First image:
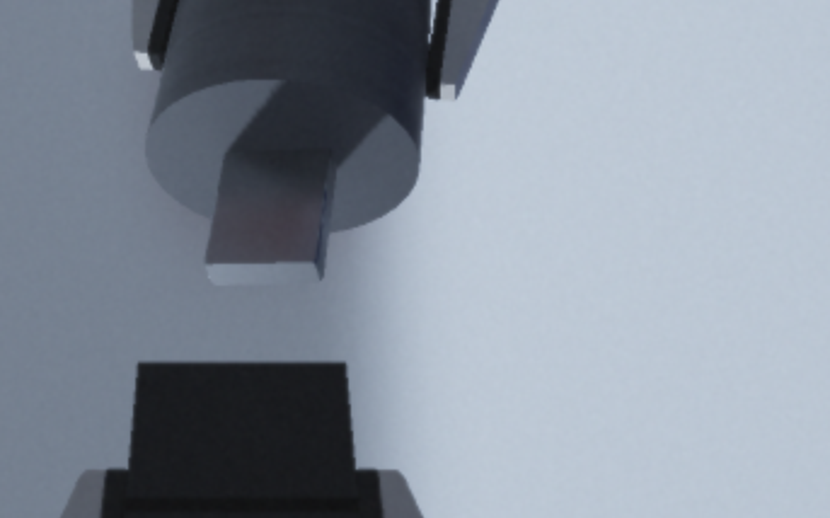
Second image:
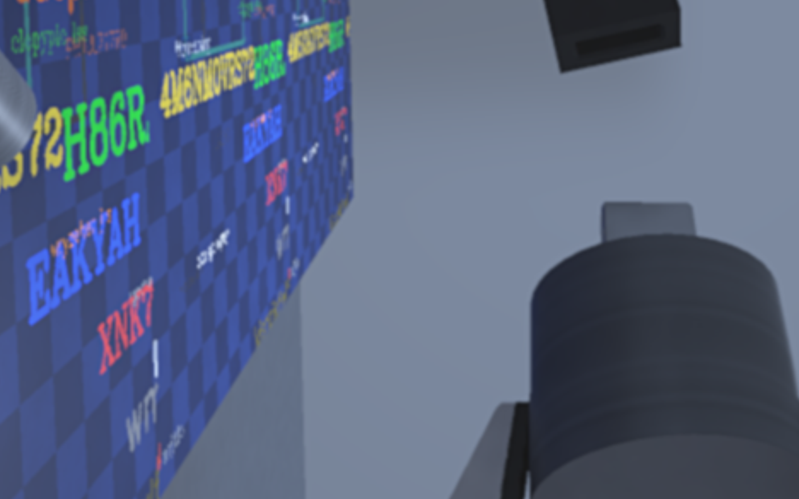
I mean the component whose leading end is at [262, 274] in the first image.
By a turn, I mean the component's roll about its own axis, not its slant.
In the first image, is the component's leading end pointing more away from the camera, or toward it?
toward

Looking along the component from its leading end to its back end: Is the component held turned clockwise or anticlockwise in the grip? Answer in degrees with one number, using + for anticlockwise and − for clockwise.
8
